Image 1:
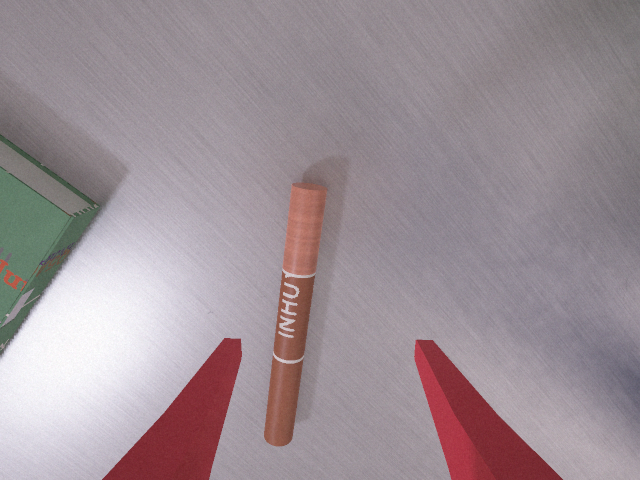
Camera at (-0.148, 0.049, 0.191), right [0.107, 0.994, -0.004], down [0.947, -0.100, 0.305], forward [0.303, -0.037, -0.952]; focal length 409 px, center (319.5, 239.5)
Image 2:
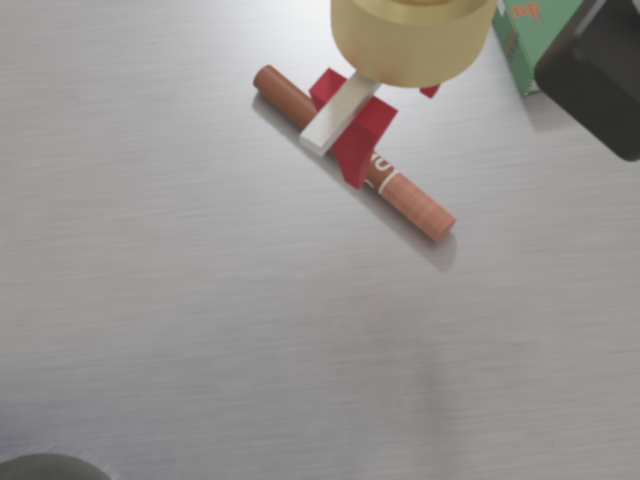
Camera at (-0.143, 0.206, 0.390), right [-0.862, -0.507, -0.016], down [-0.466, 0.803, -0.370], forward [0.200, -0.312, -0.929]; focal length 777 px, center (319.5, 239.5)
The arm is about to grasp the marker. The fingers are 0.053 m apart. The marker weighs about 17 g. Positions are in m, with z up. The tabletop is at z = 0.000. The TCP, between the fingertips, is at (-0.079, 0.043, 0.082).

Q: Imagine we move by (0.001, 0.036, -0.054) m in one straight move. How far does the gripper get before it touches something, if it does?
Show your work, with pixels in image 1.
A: Path of the gripper's tip: (328, 347) to (410, 272)
Height above the table: 0.082 m to 0.027 m
Nothing is in the way.
Answer: All the way

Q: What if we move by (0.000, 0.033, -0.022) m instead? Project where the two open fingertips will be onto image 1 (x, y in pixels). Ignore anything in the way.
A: (345, 303) and (494, 304)

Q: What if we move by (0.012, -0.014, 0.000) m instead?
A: (205, 383) and (373, 384)

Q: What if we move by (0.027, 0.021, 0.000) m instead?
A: (319, 412) and (483, 413)

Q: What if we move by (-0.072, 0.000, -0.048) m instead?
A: (233, 103) and (378, 104)

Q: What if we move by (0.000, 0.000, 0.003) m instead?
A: (240, 352) and (416, 354)

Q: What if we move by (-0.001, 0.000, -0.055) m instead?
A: (264, 275) and (387, 276)
